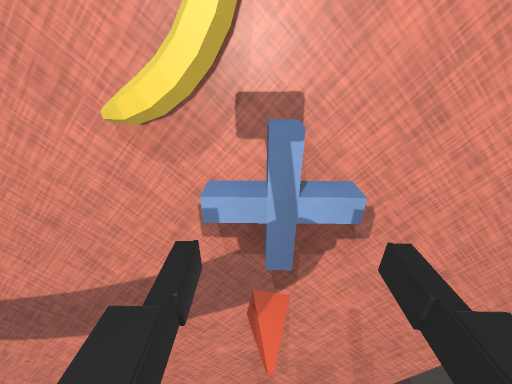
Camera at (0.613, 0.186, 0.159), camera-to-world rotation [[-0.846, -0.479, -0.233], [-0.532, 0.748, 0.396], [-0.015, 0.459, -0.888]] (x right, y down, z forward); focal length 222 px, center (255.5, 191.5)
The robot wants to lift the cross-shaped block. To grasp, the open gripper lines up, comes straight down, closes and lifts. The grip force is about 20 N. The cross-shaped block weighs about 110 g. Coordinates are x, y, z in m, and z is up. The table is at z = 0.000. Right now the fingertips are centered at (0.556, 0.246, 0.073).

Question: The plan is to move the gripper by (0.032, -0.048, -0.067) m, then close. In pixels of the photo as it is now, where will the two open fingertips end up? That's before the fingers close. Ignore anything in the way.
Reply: (212, 116) and (352, 116)

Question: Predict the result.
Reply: It's held firmly, and lifts cleanly.

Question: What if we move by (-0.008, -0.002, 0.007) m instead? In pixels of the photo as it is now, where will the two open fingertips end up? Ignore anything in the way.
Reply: (214, 269) and (404, 271)

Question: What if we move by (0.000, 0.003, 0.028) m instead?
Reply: (181, 306) and (410, 310)

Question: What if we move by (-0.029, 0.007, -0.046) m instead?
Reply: (246, 232) and (372, 234)

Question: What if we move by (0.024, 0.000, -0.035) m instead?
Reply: (179, 198) and (326, 199)
